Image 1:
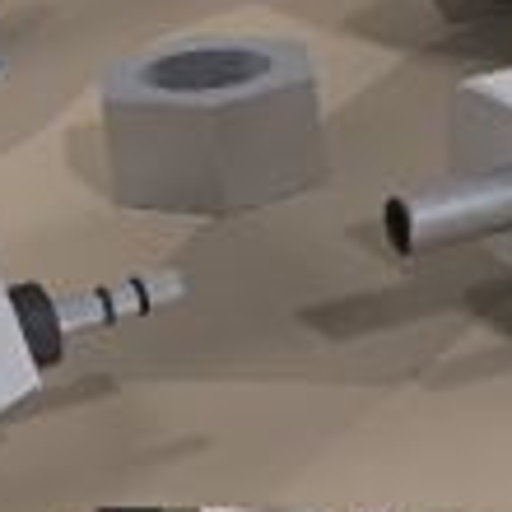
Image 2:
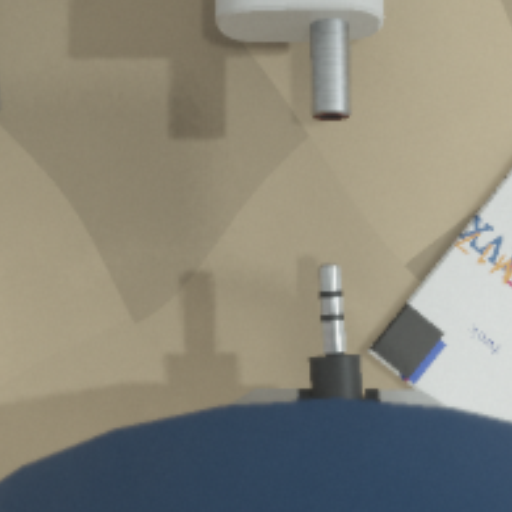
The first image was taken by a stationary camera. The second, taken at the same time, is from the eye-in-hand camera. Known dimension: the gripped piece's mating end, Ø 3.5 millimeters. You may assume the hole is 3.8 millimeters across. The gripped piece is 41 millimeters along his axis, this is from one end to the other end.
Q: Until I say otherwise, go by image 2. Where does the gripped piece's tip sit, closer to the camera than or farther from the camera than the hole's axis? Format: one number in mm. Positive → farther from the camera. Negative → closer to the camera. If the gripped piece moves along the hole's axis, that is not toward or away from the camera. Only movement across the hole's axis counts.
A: 0.4
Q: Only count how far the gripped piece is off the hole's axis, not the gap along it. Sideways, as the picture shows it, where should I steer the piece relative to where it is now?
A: Further right
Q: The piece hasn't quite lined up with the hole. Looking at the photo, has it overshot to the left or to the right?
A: It has overshot to the left.
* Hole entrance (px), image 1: (398, 226)
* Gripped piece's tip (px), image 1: (180, 283)
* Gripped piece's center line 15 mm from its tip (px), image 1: (34, 325)
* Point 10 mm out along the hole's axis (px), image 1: (305, 250)
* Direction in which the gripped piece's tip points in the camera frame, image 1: [0.85, -0.32, 0.42]
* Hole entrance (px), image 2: (331, 116)
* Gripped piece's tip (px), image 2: (328, 263)
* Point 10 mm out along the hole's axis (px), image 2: (332, 180)
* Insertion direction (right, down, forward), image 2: [-0.01, -1.00, 0.09]
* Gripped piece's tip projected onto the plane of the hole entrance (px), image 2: (326, 117)
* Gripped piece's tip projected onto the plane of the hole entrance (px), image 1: (395, 228)
